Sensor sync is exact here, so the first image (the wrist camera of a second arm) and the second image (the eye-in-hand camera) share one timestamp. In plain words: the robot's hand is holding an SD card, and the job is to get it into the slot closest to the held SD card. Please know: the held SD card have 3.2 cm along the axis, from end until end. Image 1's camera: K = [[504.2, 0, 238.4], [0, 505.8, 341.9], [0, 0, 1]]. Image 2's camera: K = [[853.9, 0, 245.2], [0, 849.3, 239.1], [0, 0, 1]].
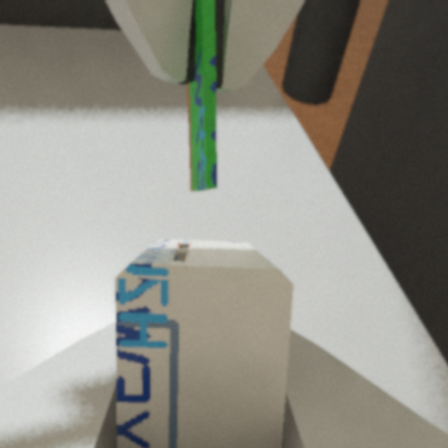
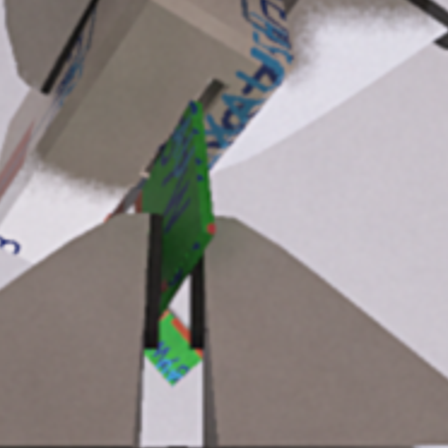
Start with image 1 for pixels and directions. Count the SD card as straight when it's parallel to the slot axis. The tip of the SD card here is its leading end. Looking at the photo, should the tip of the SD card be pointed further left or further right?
It should be pointed further left.
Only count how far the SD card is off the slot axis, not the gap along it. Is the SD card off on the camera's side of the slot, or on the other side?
the camera's side
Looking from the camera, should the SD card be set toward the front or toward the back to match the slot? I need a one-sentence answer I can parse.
It should be set toward the back.
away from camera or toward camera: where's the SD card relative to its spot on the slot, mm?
toward camera, 1.8 mm
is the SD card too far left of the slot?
no
